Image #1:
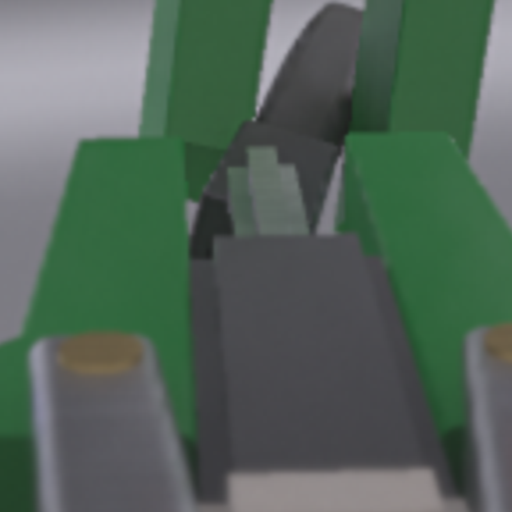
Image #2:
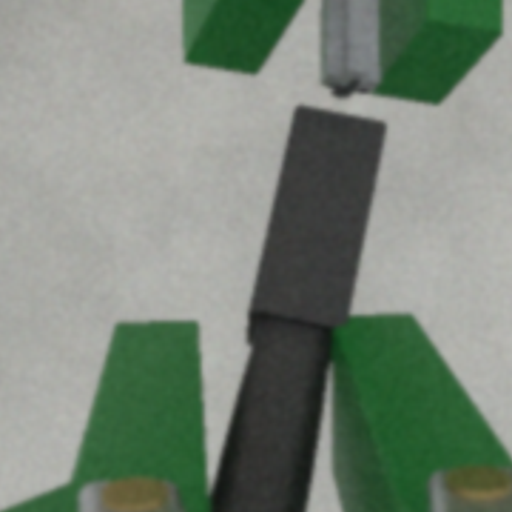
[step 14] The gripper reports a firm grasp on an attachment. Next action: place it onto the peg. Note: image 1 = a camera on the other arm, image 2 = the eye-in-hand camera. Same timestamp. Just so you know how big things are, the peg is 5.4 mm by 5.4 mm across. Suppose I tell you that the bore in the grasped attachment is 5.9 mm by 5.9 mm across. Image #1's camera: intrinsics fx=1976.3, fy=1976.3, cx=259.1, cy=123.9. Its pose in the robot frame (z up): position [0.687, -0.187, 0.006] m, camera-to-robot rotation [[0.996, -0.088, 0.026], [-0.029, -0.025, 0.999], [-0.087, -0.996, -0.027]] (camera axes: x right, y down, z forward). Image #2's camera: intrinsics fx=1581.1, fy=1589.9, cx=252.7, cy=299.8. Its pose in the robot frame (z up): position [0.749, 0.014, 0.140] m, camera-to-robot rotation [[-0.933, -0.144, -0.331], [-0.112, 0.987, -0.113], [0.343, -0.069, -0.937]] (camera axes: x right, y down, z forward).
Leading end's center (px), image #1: (242, 259)
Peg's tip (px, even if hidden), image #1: (260, 177)
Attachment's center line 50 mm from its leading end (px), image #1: (311, 105)
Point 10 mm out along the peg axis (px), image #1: (254, 142)
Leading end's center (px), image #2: (338, 134)
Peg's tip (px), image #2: (349, 89)
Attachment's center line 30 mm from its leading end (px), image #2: (280, 402)
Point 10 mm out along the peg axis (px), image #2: (349, 181)
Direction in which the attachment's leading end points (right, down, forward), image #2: [0.21, -0.90, 0.38]
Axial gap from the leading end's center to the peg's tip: 1.2 mm
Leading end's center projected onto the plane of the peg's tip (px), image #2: (338, 124)
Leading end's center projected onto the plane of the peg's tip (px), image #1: (242, 264)
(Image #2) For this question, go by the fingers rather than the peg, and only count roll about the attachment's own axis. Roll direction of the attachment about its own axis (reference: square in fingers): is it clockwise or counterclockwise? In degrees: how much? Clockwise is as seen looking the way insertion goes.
0°
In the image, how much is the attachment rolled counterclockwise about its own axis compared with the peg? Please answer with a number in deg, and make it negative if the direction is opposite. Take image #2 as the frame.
15
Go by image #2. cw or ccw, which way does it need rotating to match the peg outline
cw
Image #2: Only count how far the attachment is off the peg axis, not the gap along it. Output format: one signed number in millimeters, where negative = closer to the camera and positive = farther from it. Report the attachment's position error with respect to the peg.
7.6
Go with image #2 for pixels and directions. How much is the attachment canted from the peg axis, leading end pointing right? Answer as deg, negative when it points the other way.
11
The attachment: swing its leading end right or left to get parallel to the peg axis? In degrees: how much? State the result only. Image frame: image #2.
Left, 11°
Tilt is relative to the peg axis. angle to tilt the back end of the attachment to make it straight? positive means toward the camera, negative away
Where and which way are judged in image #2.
-3°
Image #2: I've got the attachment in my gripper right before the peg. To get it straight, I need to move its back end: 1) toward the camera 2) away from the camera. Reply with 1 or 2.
2
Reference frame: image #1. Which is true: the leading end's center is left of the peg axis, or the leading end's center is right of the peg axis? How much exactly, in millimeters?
Left, 2.5 mm
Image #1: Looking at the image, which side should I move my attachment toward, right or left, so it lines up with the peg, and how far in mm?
Right, 2.5 mm
